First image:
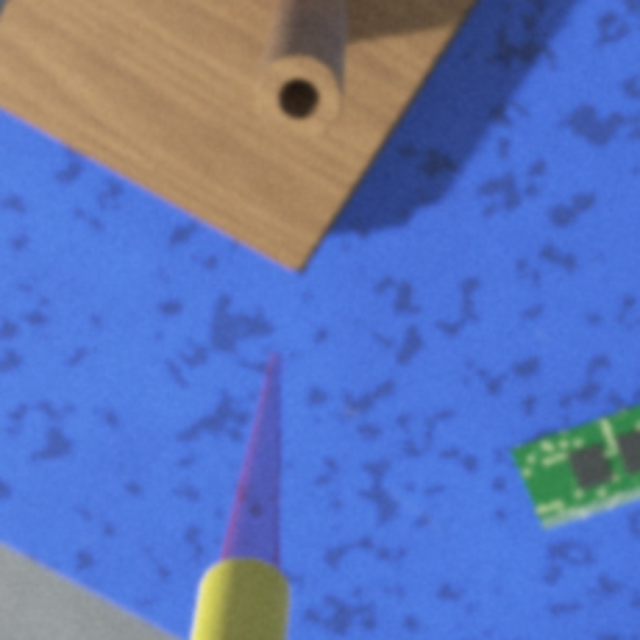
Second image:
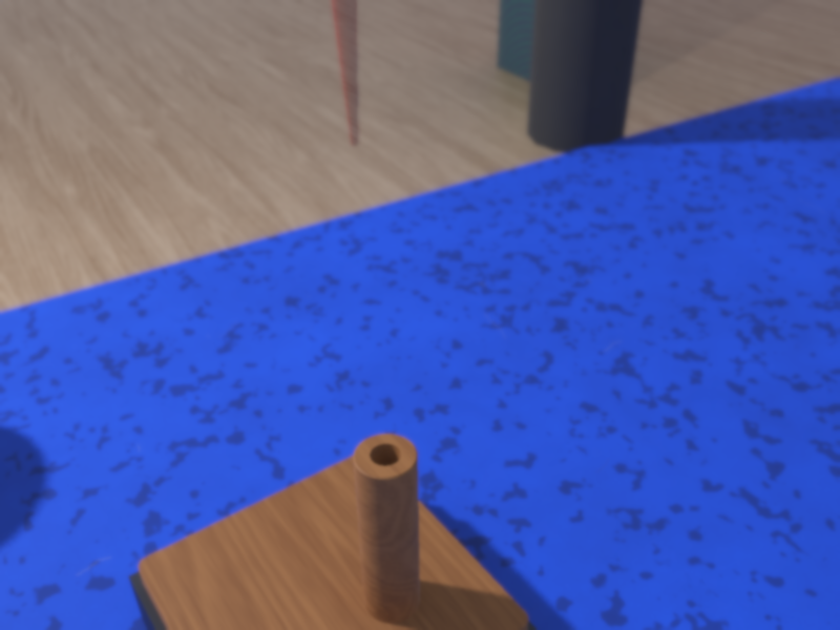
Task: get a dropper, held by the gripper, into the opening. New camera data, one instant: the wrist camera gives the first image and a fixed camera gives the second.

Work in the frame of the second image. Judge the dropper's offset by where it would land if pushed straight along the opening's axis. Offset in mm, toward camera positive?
7.2 mm

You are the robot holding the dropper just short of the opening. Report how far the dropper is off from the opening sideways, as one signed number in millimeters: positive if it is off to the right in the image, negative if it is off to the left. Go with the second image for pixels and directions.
-3.1 mm

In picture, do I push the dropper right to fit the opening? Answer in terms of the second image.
Yes

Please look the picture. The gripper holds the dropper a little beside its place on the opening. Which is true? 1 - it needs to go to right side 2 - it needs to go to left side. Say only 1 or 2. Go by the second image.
1
